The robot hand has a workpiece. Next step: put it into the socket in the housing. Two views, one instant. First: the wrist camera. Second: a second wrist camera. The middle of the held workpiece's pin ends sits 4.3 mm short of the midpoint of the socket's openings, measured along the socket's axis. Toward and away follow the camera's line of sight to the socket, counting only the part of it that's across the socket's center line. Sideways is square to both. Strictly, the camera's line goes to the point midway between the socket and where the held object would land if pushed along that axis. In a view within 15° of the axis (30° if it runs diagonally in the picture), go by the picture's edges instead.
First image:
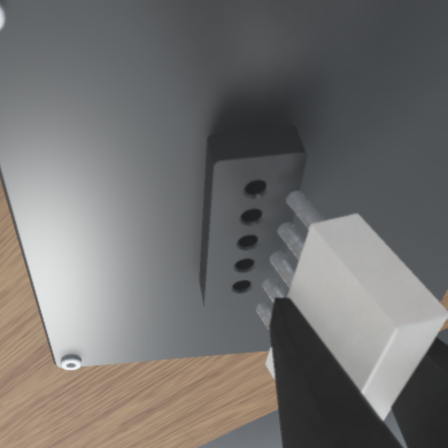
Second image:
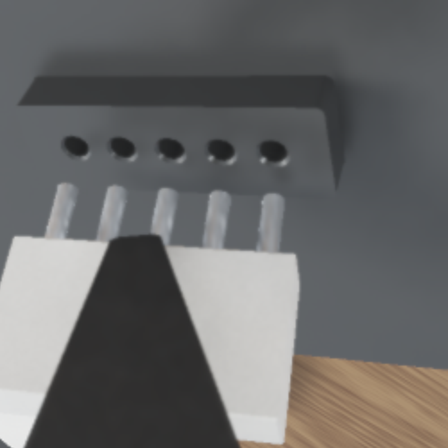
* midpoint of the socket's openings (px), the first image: [248, 242]
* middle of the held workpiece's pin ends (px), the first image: [276, 256]
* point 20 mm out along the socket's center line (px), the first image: [270, 322]
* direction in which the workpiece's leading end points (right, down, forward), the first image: [-0.28, -0.67, 0.69]
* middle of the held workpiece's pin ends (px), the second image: [168, 193]
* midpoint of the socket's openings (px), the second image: [170, 150]
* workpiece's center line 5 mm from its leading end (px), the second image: [163, 222]
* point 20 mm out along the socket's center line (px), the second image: [127, 244]
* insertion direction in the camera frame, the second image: [0.30, -0.63, 0.71]
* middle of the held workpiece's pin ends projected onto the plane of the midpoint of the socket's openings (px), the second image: [176, 175]
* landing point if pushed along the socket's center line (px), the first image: [271, 240]
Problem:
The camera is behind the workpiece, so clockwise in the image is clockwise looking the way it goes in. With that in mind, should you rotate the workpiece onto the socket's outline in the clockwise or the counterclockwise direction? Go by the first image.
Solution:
Rotate it in the counterclockwise direction.
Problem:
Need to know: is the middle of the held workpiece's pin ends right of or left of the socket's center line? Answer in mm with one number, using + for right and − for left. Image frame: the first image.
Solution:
5
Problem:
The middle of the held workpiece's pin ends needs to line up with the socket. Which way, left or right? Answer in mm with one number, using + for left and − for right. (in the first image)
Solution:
5
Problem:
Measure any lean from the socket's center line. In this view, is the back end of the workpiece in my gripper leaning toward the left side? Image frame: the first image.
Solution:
No
